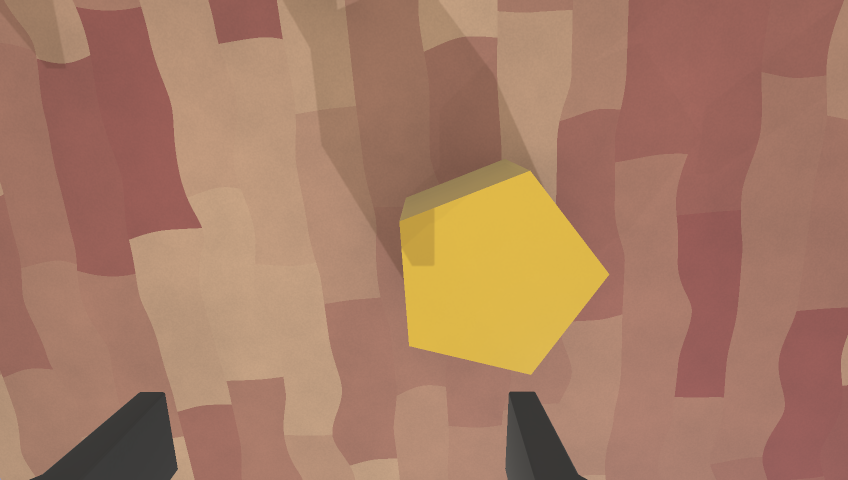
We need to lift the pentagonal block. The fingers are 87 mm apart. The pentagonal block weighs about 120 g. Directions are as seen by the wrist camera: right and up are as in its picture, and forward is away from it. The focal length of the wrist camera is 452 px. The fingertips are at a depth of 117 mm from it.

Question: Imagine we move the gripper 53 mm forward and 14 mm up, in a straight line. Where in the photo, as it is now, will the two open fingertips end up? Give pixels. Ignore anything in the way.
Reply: (251, 335) and (481, 334)

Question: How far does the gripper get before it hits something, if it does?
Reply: About 33 mm

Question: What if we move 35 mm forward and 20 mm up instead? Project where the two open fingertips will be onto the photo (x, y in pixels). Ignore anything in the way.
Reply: (229, 328) and (487, 328)

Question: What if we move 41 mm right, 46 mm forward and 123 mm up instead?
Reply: (354, 36) and (596, 34)
